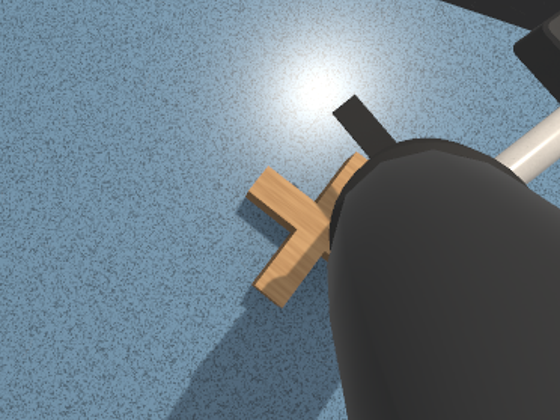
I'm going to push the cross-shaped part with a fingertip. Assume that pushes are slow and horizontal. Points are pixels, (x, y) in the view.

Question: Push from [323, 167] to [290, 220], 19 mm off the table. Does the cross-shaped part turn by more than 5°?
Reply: Yes.
